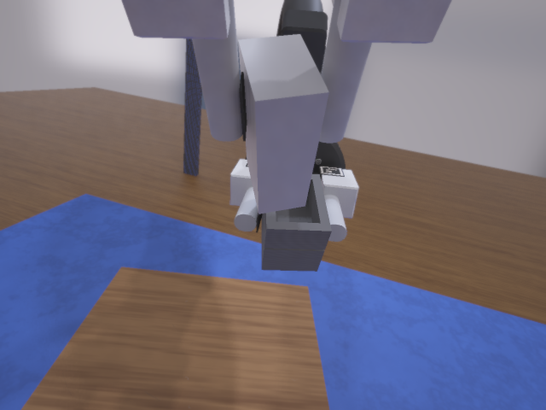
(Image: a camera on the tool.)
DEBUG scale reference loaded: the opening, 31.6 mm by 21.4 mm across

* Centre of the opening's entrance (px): (295, 198)
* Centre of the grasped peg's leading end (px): (274, 182)
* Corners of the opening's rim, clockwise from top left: (274, 177), (312, 179), (320, 223), (276, 221)
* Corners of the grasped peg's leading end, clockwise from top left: (246, 160), (288, 154), (305, 206), (258, 214)
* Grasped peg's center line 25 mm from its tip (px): (276, 143)
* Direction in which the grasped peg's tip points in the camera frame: [-0.02, 0.56, 0.83]
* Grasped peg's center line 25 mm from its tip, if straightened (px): (280, 136)
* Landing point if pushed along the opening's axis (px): (271, 204)
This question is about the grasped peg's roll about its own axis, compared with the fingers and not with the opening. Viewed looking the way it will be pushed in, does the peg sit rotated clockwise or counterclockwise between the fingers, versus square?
counterclockwise
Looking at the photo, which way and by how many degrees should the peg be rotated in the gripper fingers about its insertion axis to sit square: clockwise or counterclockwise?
clockwise, 12°
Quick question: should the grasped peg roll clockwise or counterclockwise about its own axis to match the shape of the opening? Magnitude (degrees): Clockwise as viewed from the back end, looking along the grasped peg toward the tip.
11° clockwise
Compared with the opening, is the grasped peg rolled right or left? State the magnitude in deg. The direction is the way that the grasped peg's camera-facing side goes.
11° right
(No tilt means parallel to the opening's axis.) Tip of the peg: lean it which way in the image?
Left
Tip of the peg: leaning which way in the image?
Right
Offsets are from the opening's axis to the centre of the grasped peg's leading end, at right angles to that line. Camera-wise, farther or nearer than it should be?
Nearer
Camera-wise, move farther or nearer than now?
Farther
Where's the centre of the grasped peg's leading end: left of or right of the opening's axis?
Left
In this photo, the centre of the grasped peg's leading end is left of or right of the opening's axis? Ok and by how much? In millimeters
11.5 mm left
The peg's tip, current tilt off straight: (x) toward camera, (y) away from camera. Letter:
y
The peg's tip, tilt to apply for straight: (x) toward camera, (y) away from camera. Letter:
x
